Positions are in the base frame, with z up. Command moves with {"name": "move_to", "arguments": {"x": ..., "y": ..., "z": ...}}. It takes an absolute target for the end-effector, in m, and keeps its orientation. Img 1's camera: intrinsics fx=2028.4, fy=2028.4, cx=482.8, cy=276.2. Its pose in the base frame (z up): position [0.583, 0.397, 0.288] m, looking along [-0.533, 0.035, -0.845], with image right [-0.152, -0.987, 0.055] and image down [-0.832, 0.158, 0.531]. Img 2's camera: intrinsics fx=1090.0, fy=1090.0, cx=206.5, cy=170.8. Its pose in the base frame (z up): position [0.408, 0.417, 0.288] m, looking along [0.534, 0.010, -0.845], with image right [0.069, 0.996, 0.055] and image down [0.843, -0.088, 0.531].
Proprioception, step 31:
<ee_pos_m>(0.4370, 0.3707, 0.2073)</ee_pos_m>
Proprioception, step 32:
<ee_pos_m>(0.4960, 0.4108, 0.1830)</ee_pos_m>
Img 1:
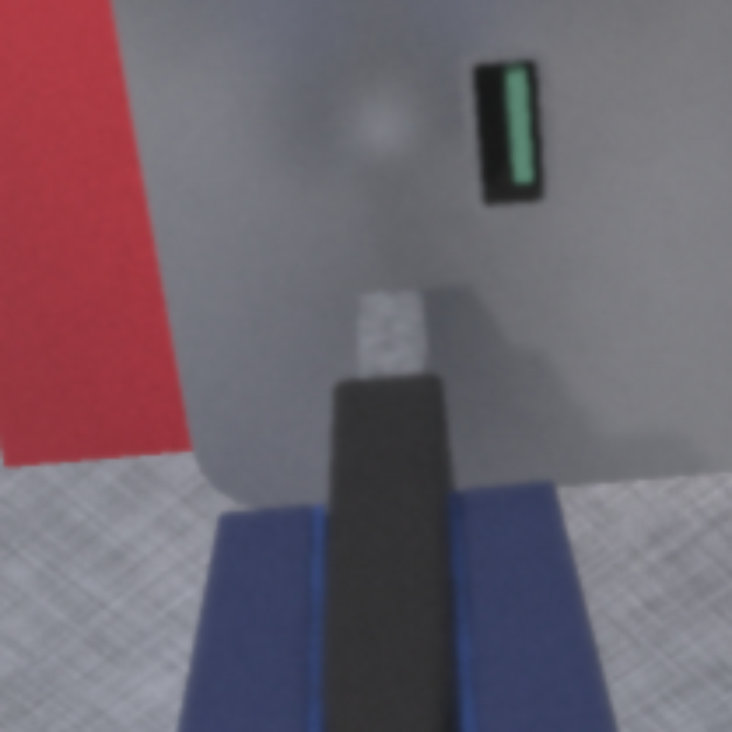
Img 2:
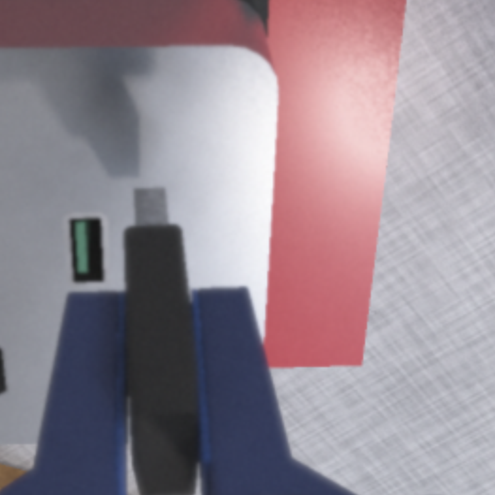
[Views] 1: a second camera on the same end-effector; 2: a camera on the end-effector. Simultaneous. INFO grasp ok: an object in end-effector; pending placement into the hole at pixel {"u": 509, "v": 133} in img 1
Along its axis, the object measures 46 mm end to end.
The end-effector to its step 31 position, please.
{"name": "move_to", "arguments": {"x": 0.4370, "y": 0.3707, "z": 0.2073}}
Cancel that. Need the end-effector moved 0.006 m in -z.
{"name": "move_to", "arguments": {"x": 0.4960, "y": 0.4108, "z": 0.1770}}
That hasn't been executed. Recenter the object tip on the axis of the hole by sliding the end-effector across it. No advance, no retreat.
{"name": "move_to", "arguments": {"x": 0.5075, "y": 0.3999, "z": 0.1830}}
